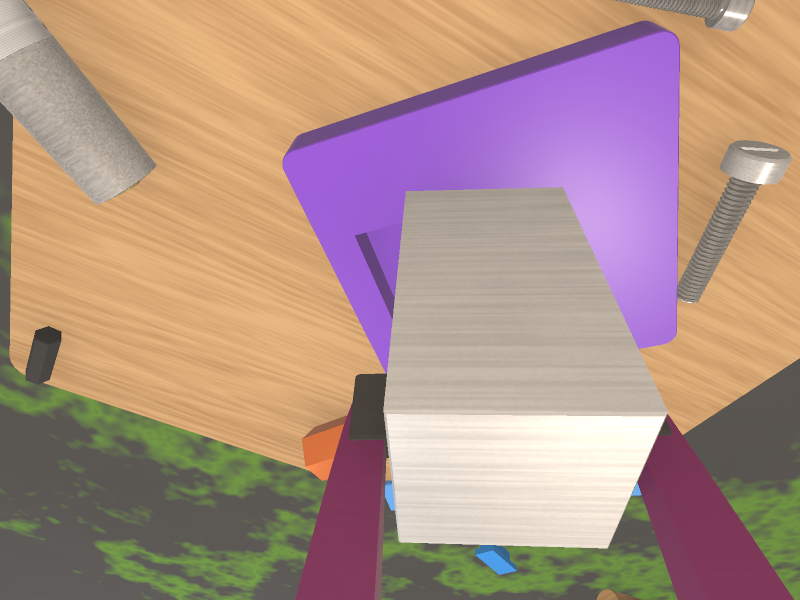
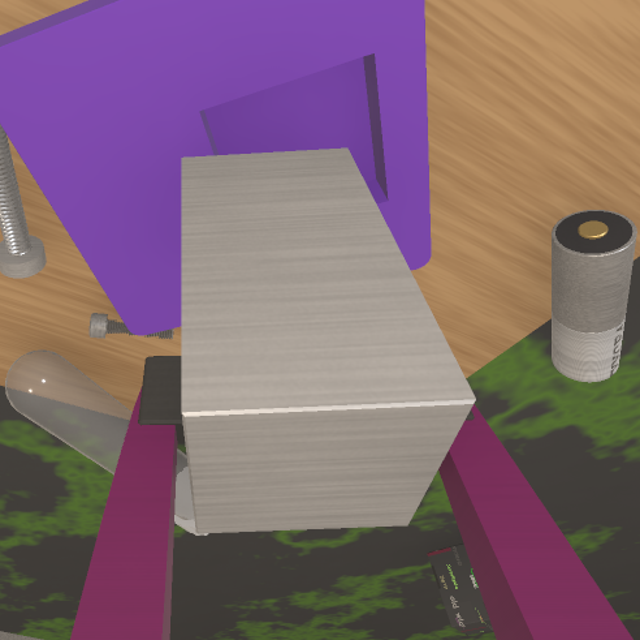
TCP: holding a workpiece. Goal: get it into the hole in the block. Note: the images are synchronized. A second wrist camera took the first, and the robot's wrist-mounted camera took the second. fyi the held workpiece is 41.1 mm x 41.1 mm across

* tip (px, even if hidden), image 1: [479, 253]
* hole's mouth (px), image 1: [441, 274]
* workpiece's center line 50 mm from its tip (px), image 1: [496, 383]
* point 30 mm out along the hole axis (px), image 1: [442, 337]
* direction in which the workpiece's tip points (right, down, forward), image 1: [0.05, -0.62, 0.78]
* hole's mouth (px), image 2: [300, 159]
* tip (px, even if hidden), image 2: [261, 219]
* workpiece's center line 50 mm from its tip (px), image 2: [290, 363]
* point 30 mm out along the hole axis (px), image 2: [323, 224]
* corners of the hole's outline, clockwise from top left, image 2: [199, 111], [374, 53], [388, 201], [243, 240]
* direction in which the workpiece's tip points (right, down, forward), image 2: [-0.01, -0.67, 0.74]
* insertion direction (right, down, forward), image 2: [-0.01, -0.67, 0.74]
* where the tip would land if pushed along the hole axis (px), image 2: [257, 202]
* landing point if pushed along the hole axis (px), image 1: [477, 238]
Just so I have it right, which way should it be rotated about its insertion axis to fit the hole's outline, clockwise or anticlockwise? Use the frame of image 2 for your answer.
Anticlockwise
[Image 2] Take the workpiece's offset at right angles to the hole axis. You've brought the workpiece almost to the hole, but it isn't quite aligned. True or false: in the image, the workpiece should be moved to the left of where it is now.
False
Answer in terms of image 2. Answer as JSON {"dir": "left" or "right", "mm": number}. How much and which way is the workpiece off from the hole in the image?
{"dir": "left", "mm": 14.2}
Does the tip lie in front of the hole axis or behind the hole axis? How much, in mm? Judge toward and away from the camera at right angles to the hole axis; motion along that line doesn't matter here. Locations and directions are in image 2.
behind, 9.6 mm
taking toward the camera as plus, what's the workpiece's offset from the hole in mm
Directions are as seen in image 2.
-9.6 mm
